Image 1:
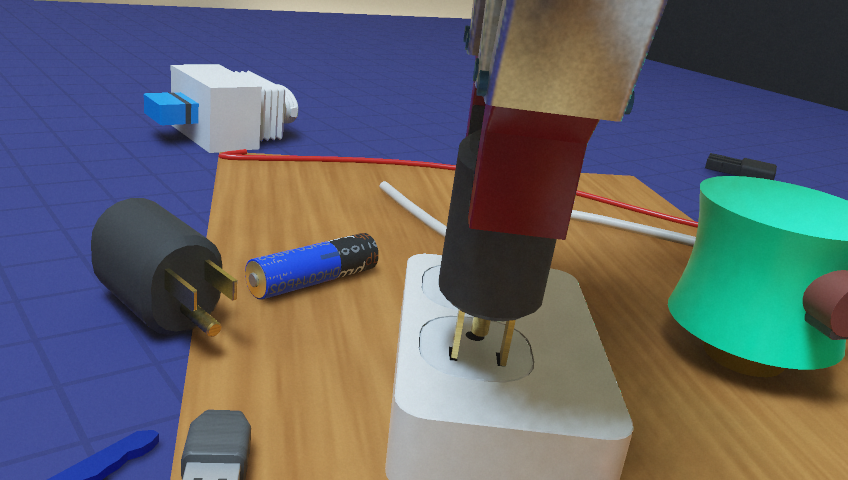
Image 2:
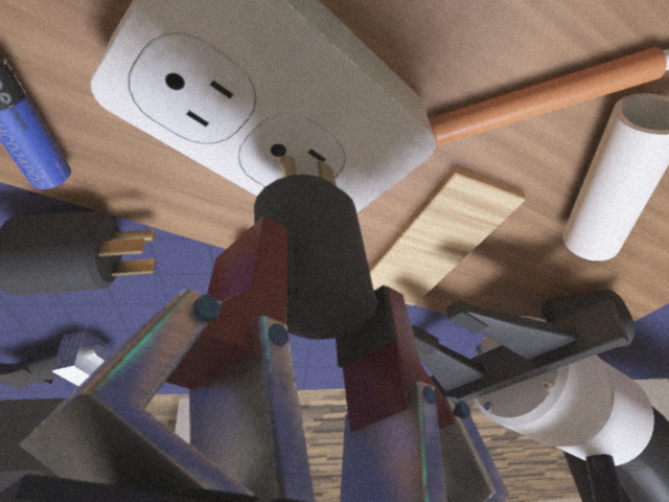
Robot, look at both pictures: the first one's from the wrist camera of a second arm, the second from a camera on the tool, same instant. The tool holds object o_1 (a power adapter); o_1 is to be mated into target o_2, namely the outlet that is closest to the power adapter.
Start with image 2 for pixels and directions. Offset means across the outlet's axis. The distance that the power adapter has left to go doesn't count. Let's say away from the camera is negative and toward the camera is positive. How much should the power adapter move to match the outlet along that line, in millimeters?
+2 mm
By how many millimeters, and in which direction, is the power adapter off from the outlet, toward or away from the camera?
2 mm away from the camera
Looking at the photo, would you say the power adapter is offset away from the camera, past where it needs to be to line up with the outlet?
Yes
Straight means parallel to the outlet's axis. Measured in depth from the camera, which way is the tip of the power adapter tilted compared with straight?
Toward the camera
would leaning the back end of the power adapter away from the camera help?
no
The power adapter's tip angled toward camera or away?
toward
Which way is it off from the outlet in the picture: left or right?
Right
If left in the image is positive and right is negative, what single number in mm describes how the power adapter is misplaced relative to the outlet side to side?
-2 mm
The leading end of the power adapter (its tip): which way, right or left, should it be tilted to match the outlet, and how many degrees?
Right, 3.3°
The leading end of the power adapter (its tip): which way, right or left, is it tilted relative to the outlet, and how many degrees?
Left, 3.3°
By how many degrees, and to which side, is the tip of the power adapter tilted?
3.3° to the left
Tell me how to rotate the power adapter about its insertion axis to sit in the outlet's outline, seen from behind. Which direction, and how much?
Counterclockwise, 3.3 degrees
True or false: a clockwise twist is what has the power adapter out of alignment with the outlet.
True
